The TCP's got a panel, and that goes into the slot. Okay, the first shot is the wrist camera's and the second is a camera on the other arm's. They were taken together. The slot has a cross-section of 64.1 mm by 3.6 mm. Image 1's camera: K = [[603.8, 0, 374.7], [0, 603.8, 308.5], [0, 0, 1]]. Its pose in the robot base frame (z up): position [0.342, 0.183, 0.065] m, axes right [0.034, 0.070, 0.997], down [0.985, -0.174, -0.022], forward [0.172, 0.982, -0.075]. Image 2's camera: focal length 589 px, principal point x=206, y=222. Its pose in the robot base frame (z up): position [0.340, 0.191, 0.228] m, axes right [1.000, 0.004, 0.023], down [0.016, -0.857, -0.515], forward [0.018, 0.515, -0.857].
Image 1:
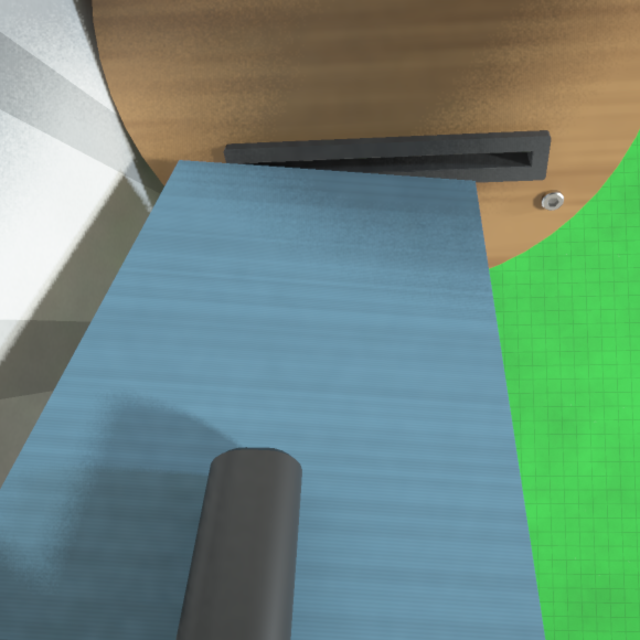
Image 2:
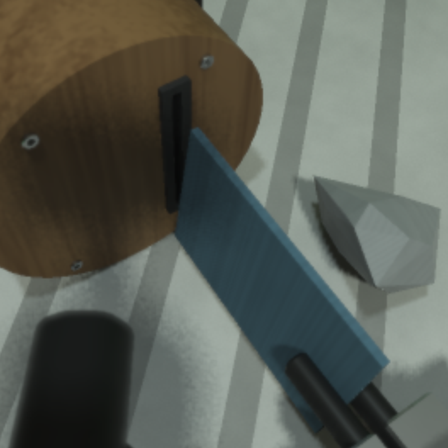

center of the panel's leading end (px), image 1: x=327, y=176
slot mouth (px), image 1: x=385, y=165
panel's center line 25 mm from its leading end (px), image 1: x=314, y=246
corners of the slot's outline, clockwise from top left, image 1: x=242, y=163, x=532, y=151, x=530, y=166, x=245, y=177
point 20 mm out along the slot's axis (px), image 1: x=382, y=216
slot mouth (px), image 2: x=178, y=156
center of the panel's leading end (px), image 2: x=184, y=187
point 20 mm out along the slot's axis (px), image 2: x=209, y=195
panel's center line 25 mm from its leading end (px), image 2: x=222, y=236
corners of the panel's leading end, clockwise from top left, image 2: x=190, y=129, x=198, y=126, x=180, y=232, x=174, y=235
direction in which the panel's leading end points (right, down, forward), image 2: [-0.54, -0.73, 0.42]
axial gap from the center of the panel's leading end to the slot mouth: 5.5 mm
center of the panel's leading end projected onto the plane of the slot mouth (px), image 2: x=177, y=177
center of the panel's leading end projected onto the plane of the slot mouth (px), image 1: x=330, y=163
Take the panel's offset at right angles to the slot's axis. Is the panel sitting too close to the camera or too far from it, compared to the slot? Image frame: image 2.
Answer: Too far
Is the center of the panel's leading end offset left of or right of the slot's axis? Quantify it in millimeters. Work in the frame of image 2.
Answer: 5.2 mm left
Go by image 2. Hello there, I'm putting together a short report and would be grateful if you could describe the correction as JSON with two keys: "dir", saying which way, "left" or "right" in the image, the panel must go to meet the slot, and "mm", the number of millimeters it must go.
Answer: {"dir": "right", "mm": 5.2}
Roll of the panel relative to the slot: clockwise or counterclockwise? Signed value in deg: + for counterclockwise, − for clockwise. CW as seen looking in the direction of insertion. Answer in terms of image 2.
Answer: -7
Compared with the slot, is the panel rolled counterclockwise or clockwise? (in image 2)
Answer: clockwise
